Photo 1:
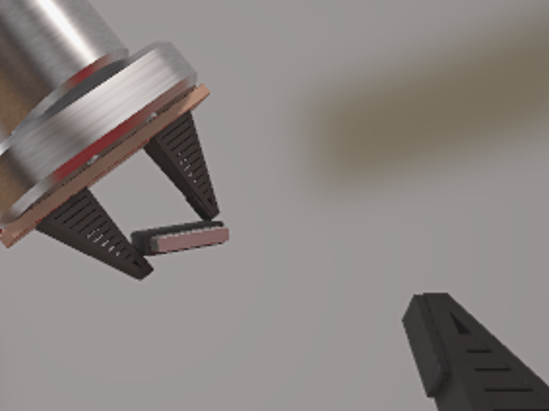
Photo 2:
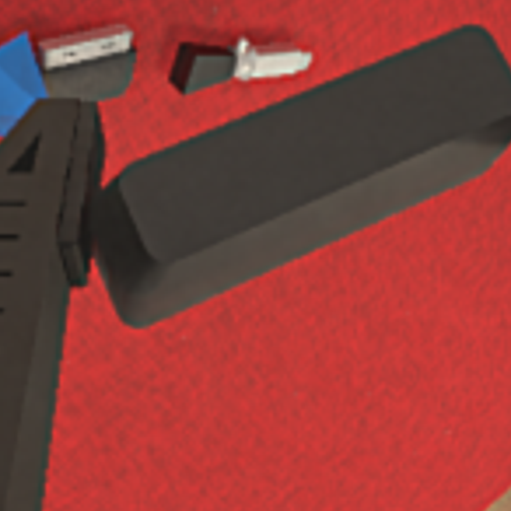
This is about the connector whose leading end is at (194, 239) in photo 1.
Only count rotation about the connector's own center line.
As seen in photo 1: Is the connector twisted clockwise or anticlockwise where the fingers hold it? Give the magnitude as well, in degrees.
Clockwise, 26°

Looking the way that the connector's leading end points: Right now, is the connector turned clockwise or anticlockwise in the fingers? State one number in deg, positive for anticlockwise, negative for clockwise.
+26

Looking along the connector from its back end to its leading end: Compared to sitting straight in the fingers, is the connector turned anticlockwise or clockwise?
Anticlockwise

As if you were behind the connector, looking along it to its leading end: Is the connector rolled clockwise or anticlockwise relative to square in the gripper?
Anticlockwise
